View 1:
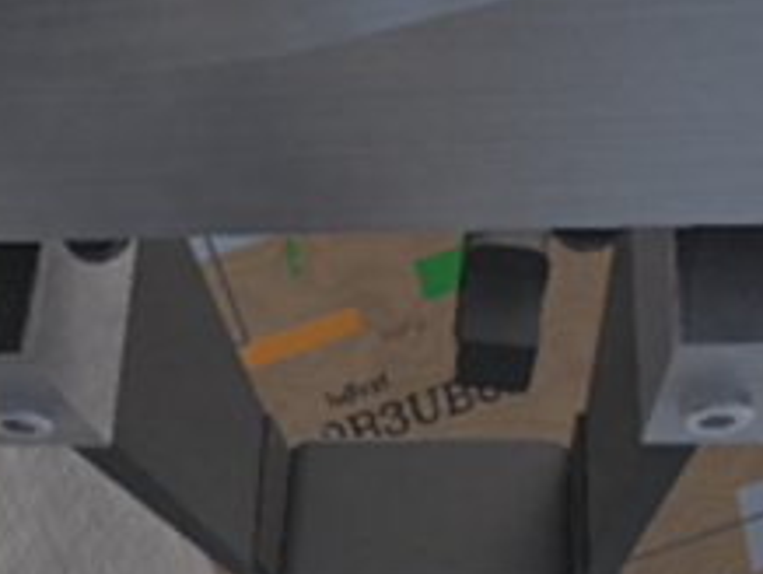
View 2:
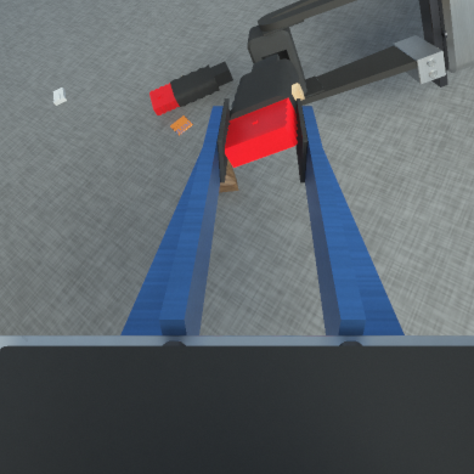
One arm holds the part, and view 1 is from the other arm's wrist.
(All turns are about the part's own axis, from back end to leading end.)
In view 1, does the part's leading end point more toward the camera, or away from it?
Toward

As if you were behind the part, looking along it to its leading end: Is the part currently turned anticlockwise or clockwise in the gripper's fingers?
Anticlockwise
